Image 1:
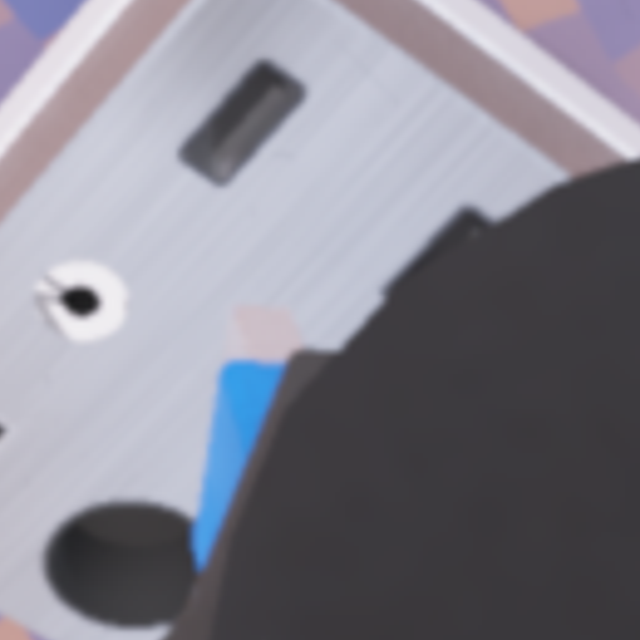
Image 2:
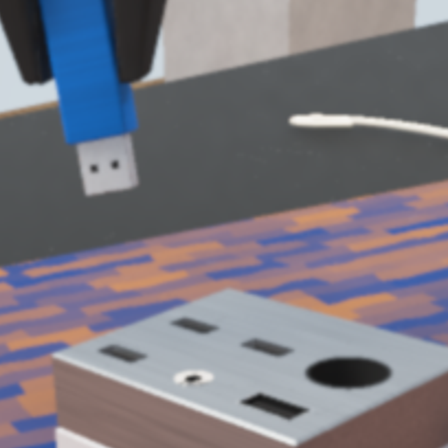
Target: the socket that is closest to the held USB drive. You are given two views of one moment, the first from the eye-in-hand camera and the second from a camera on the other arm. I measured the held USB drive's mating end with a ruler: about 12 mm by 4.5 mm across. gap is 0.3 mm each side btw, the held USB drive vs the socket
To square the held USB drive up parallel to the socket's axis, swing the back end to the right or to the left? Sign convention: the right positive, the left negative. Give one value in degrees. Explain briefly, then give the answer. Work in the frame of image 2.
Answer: Leading end at (112, 190)
30 mm back along its center line: (88, 54)
If it were straight, that would be at (104, 53)
The difference has a component of 16.3 px to the left
At about 4.42 px/mm, that's 16.3 / 4.42 = 3.7 mm
Its back end leans asin(3.7 / 30) = 7° that way, so its leading end points to the right
Answer: 7
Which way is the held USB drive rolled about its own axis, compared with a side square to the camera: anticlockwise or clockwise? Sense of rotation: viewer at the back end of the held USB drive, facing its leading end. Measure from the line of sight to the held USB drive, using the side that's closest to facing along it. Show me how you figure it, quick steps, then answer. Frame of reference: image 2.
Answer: Across its leading end, its midline runs from (89, 194) to (135, 186)
Square to the camera, that would run from (87, 195) to (137, 185)
So it's rolled about 20° clockwise
Answer: clockwise
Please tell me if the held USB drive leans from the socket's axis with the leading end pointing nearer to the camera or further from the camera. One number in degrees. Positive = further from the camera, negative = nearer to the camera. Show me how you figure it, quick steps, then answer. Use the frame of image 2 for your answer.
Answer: If it were straight, the held USB drive would be seen about 76° from end-on
It's seen about 86° from end-on
Its back end leans 86 - 76 = 10° further from the camera, so its leading end points nearer to the camera
Answer: -10
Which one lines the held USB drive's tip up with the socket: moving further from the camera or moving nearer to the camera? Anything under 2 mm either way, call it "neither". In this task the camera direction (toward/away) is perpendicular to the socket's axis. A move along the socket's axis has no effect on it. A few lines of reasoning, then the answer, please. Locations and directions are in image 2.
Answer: Image 2: leading end at (112, 190), socket at (122, 353)
Image 1: leading end at (249, 377), socket at (241, 123)
Let g be the gap along the axis, d the offset away from image 2's camera, and s the offset to the right in image 2
s ≈ -0.1 mm
In image 2 it looks 38.1 mm out along the axis: 0.93 g + 0.36 d = 38.1
In image 1 it looks -0.2 mm across the axis (right is positive): 0.99 d + 0.15 s = -0.2
Solving: g = 41.0 mm, d = -0.2 mm
Answer: neither
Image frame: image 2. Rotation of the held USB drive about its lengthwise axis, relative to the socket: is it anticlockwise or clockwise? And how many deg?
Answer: 30 degrees anticlockwise
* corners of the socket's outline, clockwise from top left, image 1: (262, 61), (304, 91), (221, 182), (180, 154)
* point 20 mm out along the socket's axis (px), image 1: (246, 232)
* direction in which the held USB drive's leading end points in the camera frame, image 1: [-0.13, -0.22, 0.97]
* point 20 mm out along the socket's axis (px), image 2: (117, 276)
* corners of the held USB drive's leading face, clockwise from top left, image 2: (85, 196), (92, 193), (138, 184), (132, 187)
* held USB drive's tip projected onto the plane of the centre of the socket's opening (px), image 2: (121, 354)
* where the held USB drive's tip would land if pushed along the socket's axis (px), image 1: (239, 123)
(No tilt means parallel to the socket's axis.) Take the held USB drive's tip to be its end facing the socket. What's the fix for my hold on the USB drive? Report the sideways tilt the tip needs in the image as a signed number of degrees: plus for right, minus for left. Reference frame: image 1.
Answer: 8°
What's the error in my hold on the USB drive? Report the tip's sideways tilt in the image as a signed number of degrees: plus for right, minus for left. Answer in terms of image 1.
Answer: -8°
